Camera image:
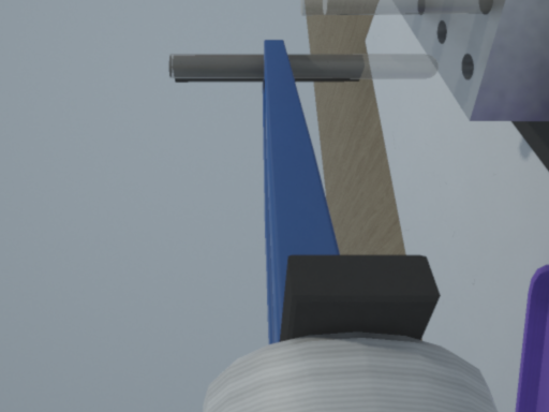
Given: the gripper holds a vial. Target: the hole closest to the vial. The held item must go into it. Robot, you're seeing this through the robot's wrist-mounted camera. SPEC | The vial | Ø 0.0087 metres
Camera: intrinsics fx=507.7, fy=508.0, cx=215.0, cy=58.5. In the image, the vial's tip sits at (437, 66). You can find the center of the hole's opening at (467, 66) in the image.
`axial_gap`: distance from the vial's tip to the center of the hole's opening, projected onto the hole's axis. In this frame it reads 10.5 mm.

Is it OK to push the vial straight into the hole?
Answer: Yes. It's lined up and straight, so push it straight in.
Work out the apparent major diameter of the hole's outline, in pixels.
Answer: 27
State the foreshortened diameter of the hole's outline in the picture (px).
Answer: 12
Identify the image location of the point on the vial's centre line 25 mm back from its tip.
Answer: (365, 66)
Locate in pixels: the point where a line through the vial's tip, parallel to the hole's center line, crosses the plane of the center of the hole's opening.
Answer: (467, 66)
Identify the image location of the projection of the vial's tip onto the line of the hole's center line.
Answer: (437, 66)
